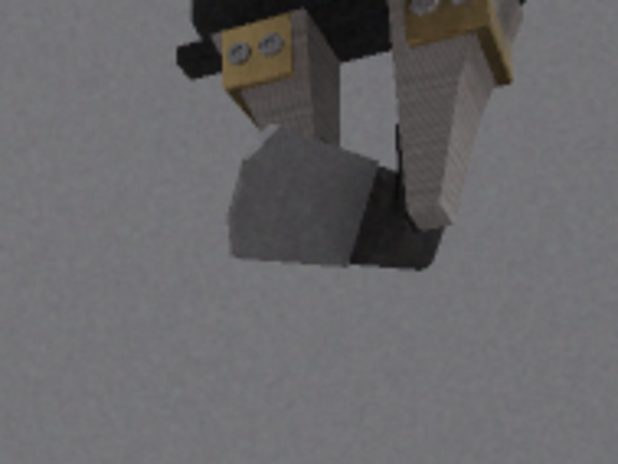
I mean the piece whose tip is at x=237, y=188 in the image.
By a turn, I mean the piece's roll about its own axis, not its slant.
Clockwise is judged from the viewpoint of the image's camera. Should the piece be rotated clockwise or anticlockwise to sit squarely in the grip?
Anticlockwise

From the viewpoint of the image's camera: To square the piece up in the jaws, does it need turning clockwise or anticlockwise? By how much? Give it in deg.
23° anticlockwise

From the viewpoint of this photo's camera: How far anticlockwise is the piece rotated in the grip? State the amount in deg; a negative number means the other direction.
-23
